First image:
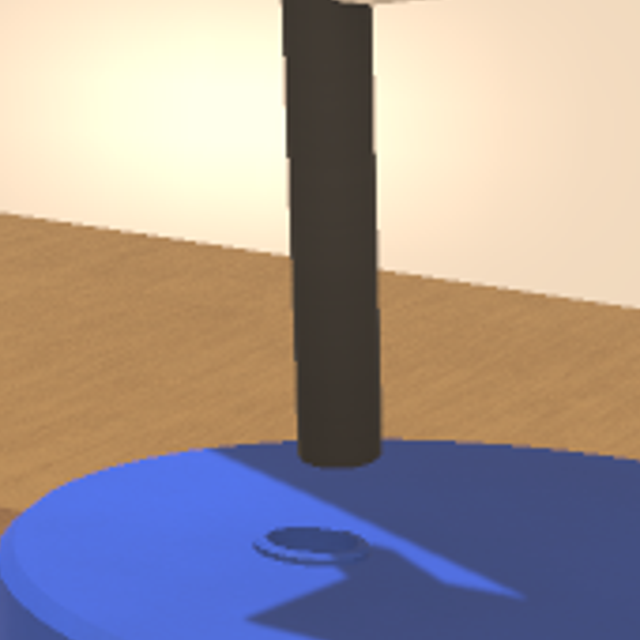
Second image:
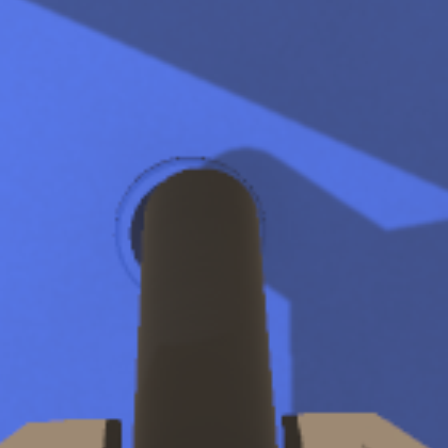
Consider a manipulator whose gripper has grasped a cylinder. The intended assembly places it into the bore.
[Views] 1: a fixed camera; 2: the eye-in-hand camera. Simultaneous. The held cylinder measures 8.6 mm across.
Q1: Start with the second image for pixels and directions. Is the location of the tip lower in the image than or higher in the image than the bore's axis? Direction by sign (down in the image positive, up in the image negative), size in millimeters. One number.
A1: -2.8
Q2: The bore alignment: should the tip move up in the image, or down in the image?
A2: Down
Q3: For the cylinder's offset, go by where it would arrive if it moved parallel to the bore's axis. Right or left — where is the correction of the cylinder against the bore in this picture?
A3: Left
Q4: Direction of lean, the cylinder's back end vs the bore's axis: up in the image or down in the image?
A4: Down
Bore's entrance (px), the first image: (312, 539)
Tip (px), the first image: (340, 452)
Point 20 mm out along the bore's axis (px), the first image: (327, 347)
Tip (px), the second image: (201, 221)
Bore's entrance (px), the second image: (190, 234)
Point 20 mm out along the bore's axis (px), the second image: (191, 292)
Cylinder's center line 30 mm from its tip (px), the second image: (204, 410)
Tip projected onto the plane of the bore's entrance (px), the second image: (200, 199)
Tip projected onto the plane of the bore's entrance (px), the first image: (333, 536)
